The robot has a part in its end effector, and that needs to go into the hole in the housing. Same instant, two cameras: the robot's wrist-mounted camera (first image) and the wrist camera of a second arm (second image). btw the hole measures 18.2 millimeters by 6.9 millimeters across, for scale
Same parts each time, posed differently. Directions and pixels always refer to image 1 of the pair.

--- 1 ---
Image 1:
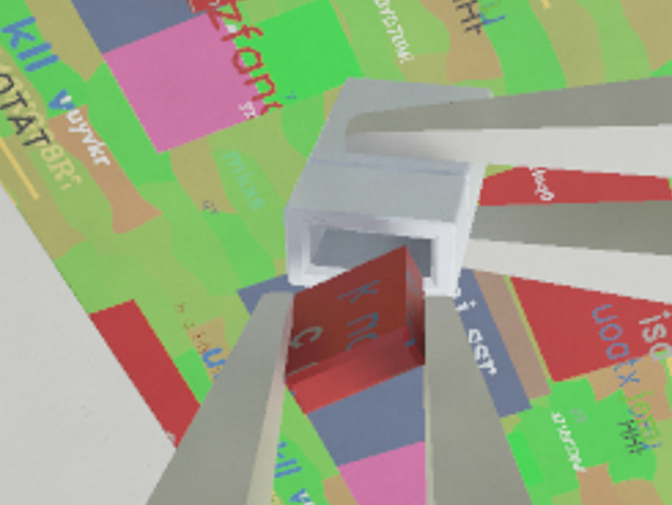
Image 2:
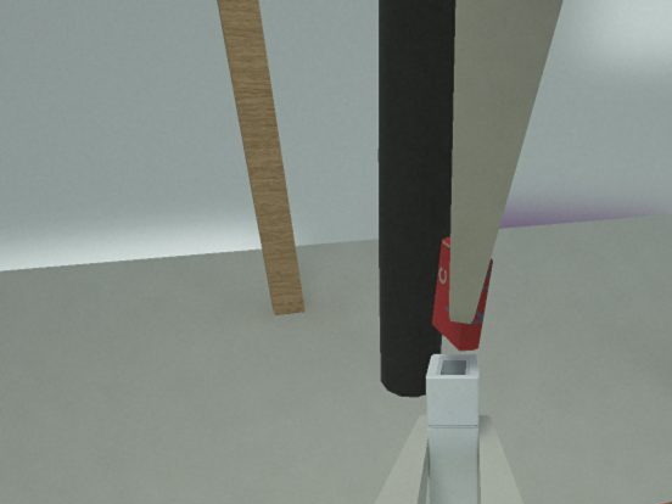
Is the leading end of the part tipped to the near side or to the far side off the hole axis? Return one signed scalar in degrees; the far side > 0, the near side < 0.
+11
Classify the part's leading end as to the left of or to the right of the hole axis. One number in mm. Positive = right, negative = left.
+0.1
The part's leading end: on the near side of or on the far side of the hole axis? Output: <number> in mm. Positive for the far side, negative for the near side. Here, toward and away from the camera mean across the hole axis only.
-0.2

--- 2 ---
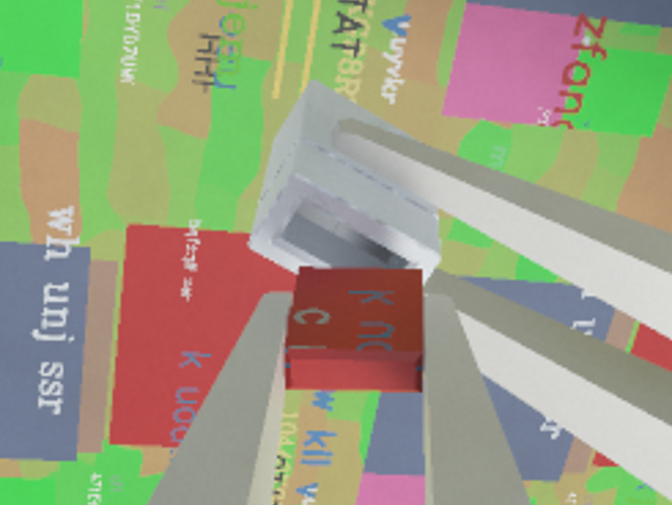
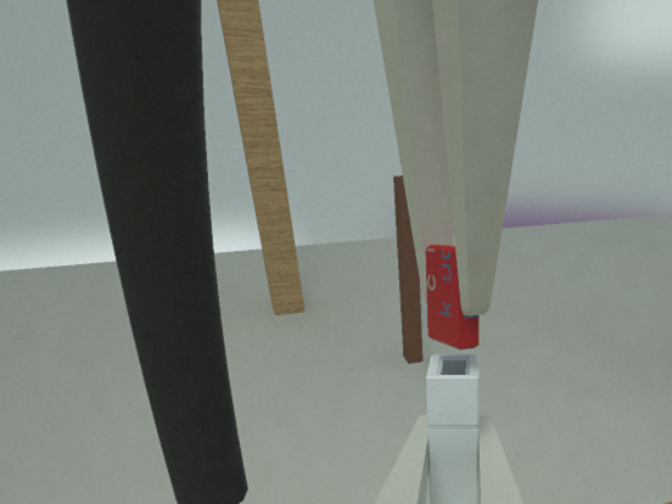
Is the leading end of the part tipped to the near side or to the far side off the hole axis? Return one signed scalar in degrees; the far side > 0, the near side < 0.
0
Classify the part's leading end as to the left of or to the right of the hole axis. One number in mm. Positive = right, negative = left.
+2.7
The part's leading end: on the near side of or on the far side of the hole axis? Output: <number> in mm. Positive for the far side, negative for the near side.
+1.5

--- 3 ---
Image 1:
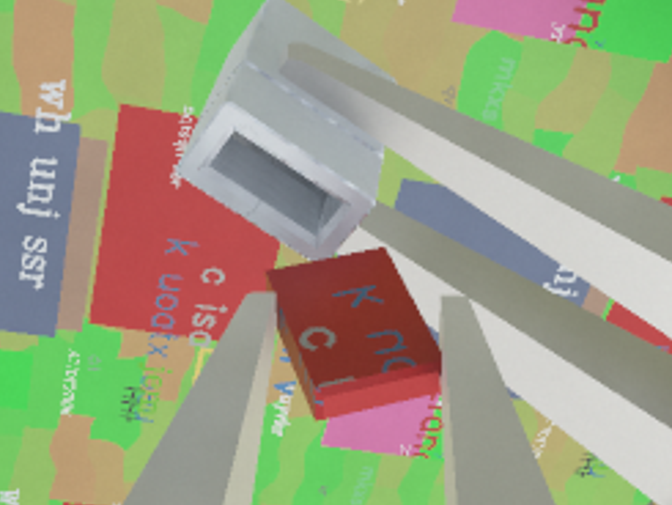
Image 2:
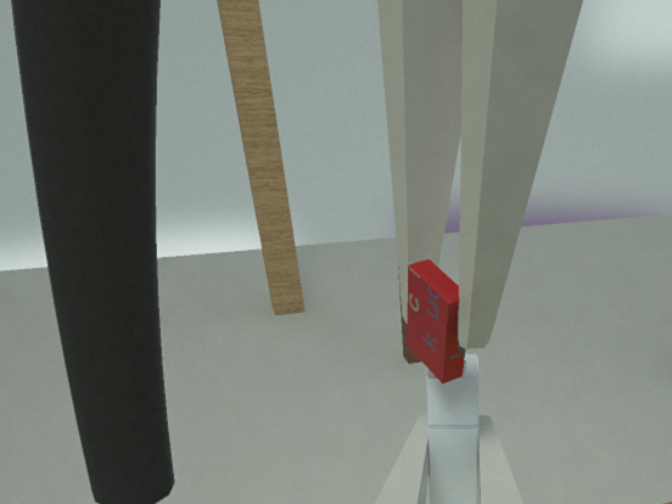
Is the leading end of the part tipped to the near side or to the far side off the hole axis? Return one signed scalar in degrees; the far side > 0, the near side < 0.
-4
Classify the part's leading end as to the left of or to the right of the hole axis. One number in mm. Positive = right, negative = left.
+9.5
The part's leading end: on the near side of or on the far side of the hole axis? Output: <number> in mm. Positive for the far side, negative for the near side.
+8.8

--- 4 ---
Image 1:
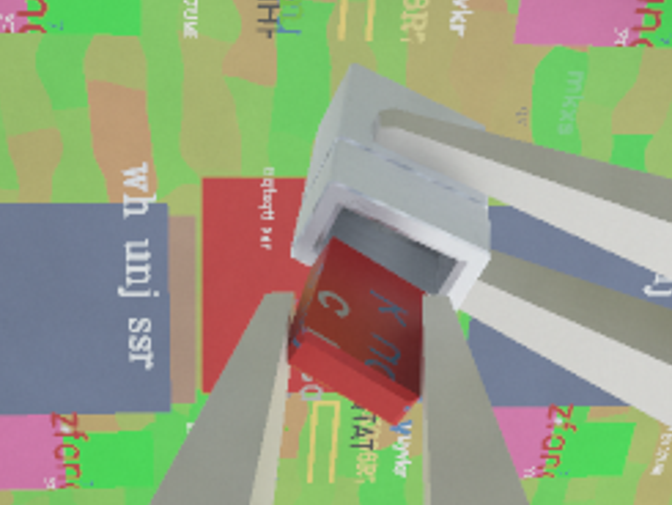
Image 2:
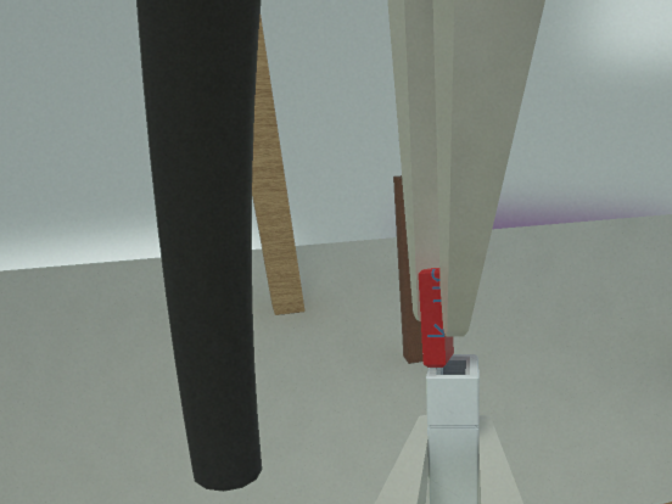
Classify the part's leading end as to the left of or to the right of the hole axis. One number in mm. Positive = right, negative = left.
-1.6
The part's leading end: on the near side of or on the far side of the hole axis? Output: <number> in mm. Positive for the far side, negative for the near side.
+3.6
